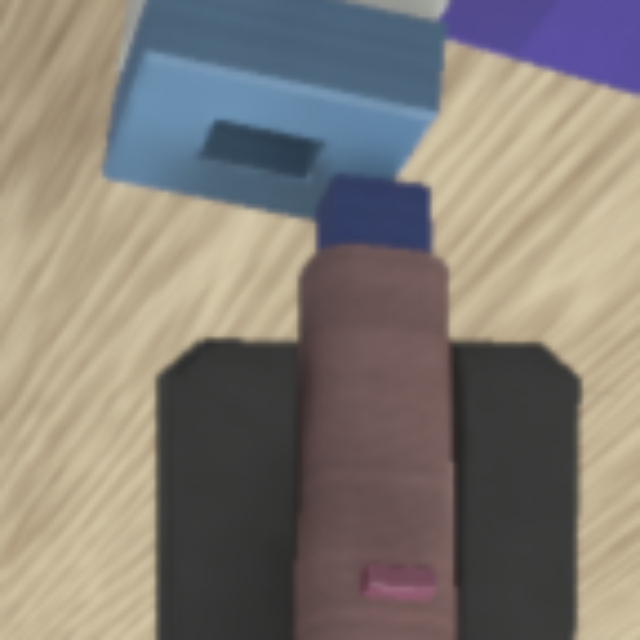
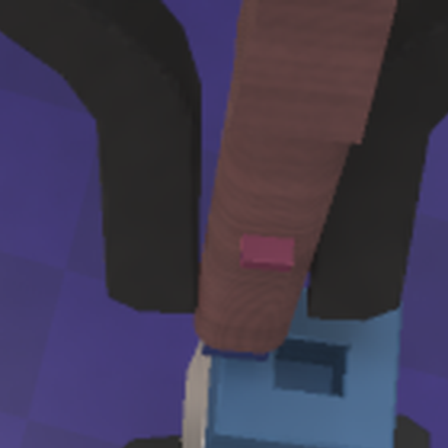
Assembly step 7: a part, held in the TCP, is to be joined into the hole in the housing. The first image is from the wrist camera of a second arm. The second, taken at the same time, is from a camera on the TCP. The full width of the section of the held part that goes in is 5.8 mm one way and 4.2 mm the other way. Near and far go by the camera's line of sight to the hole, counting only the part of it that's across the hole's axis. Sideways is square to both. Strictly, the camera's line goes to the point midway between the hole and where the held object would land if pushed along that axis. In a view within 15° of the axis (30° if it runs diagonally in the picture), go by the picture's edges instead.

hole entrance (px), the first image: (261, 152)
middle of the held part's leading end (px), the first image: (372, 194)
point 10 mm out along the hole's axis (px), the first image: (242, 311)
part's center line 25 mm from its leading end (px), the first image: (374, 609)
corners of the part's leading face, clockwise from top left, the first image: (333, 172), (431, 183), (410, 215), (314, 204)
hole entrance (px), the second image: (311, 365)
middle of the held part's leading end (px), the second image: (235, 337)
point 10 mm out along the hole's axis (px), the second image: (340, 318)
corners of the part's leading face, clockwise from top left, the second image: (204, 312), (269, 318), (266, 362), (201, 356)
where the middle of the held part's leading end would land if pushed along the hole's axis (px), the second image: (234, 339)
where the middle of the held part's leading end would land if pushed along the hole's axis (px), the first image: (373, 187)
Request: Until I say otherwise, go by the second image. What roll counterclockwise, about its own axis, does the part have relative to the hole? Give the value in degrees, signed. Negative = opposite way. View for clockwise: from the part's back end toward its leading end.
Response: 0
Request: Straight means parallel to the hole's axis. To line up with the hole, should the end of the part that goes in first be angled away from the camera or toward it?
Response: toward
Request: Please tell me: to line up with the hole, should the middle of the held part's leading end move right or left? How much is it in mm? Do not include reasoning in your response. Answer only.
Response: right, 7 mm
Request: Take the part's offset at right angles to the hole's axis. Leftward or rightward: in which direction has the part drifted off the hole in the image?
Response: Leftward
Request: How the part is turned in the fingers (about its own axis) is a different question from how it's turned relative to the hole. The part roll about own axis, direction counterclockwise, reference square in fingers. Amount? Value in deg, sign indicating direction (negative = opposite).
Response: -1
